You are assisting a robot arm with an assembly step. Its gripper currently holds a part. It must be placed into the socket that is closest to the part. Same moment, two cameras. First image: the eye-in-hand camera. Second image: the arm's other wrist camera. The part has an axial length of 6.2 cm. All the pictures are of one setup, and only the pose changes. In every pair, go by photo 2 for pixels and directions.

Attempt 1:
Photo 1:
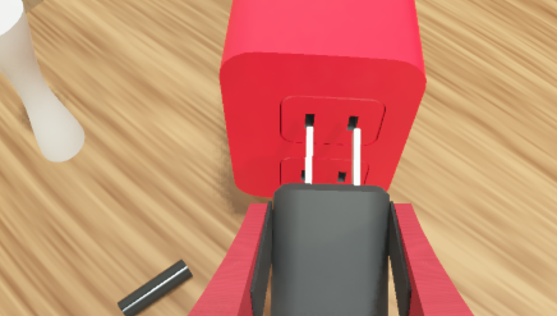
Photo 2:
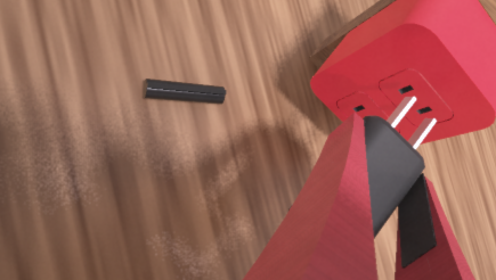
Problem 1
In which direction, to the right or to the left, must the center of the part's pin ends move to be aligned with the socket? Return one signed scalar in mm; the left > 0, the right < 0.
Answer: 4
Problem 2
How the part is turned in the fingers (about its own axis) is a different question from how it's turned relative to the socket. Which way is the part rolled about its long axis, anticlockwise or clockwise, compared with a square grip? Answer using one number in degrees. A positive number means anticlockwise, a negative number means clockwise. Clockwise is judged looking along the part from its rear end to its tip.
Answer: -4

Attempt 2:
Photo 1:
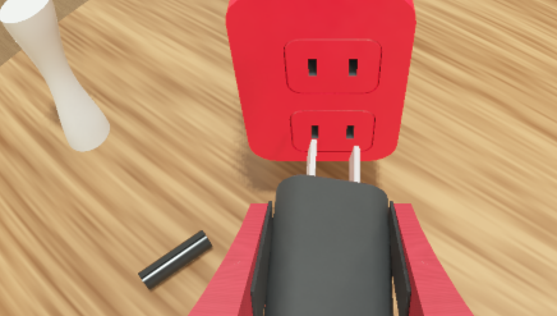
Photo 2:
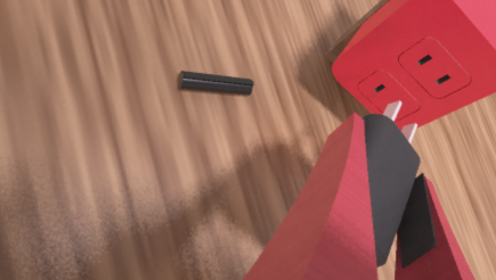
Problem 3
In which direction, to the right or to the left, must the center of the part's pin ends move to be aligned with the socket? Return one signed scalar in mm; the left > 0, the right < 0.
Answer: -4
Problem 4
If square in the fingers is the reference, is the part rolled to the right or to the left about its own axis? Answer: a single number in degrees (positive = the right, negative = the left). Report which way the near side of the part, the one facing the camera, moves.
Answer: 12

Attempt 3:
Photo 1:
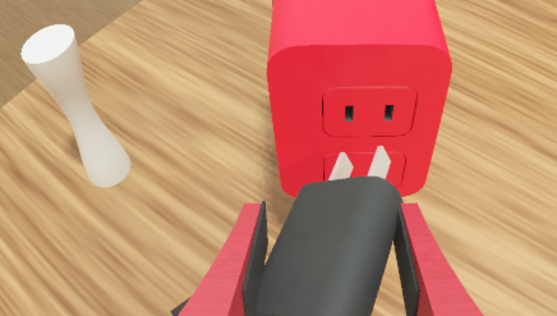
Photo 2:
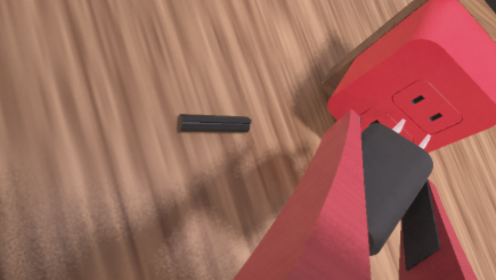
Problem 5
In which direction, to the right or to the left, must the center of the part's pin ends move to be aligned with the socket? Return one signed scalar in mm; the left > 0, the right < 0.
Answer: -1
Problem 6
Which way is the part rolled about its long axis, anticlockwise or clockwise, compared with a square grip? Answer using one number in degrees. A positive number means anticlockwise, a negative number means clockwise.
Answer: 27

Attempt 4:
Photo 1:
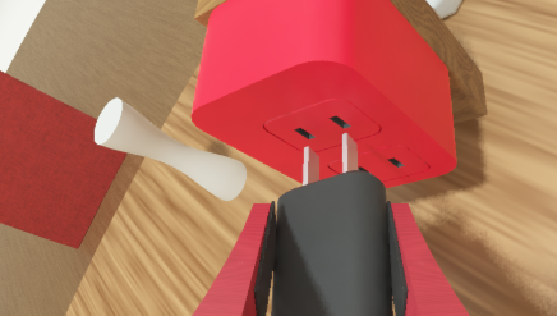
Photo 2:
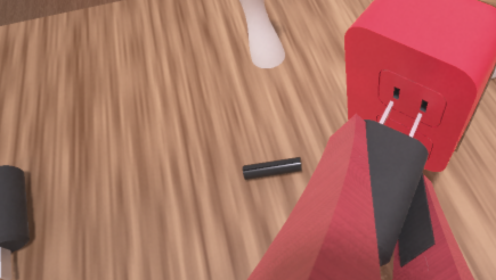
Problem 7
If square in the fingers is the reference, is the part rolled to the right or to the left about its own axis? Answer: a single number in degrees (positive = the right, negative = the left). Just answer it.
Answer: -30
